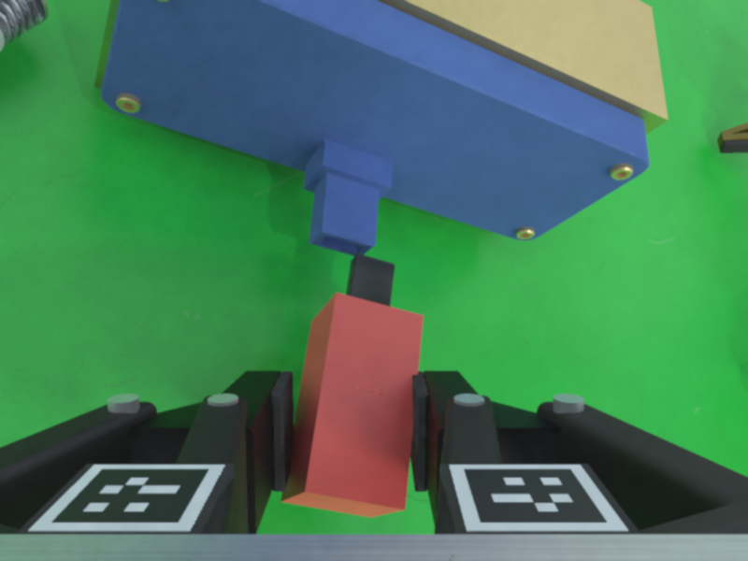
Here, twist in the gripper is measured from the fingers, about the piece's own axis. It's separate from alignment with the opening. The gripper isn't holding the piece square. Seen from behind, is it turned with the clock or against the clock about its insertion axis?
It's turned with the clock.
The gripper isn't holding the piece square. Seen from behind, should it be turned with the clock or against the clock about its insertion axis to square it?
It should be turned against the clock.
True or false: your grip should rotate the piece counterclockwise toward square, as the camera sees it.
True
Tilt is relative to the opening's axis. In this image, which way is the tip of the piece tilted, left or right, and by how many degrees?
Right, 3 degrees
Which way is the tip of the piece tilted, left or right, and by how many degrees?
Right, 3 degrees
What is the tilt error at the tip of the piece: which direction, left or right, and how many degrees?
Right, 3°
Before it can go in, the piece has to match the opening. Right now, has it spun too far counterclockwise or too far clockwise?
counterclockwise
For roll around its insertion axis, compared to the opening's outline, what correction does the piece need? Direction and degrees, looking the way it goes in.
Clockwise 6°
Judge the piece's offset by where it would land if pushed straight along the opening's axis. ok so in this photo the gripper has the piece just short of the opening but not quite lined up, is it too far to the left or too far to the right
too far to the right
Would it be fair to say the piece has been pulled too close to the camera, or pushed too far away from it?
pushed
